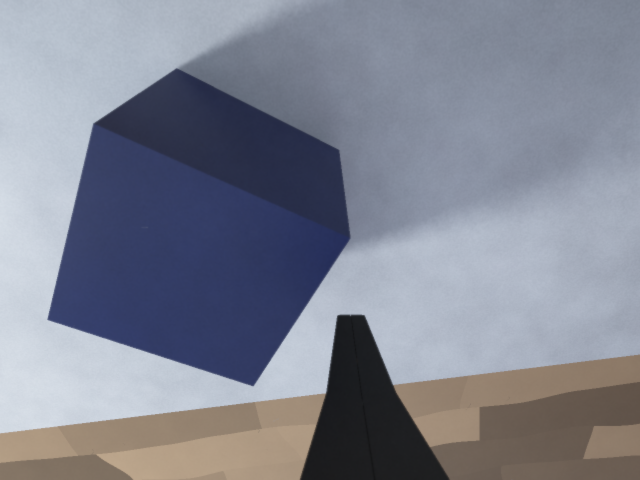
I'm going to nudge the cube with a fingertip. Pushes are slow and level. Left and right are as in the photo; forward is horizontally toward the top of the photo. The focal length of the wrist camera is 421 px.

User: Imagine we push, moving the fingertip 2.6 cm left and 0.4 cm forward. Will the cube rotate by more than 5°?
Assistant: Yes.
